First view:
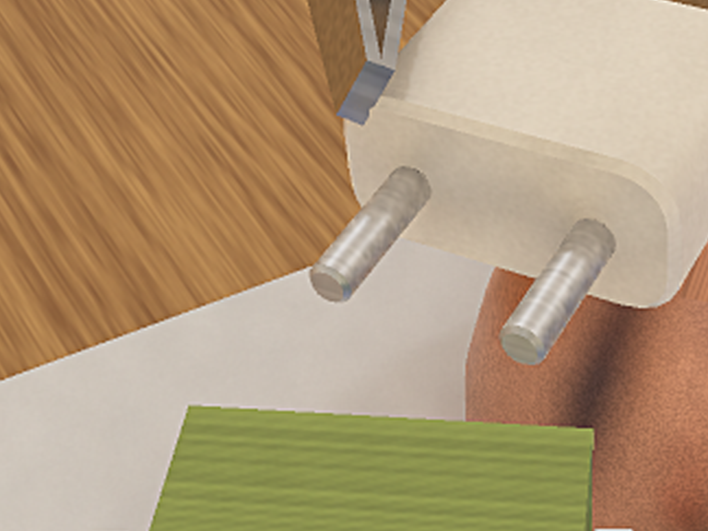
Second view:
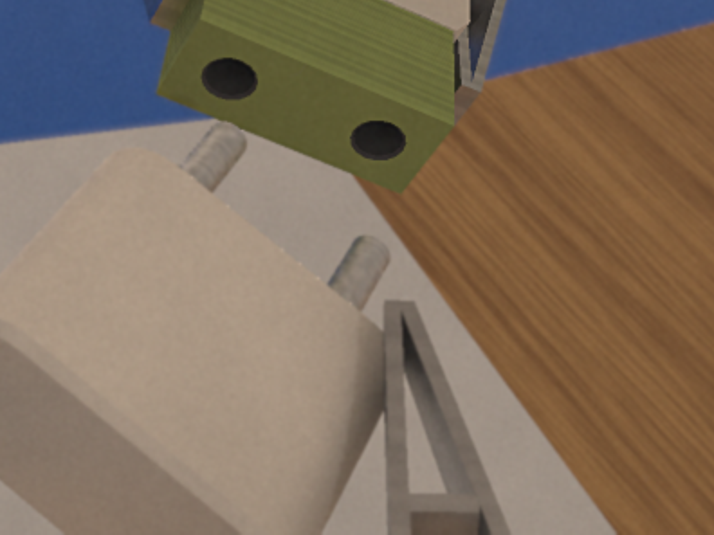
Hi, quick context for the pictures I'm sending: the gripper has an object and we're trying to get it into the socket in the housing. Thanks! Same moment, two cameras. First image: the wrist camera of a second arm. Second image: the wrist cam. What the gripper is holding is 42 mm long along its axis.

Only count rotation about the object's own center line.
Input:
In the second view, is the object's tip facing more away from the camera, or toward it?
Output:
Away

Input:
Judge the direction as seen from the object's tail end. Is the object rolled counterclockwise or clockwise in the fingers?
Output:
Clockwise

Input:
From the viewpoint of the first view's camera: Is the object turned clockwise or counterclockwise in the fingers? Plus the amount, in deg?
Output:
31° counterclockwise

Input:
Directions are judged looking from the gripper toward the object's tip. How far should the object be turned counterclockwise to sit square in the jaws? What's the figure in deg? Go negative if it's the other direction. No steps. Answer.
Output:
+31

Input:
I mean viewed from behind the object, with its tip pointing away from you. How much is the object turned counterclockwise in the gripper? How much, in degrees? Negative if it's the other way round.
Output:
-31
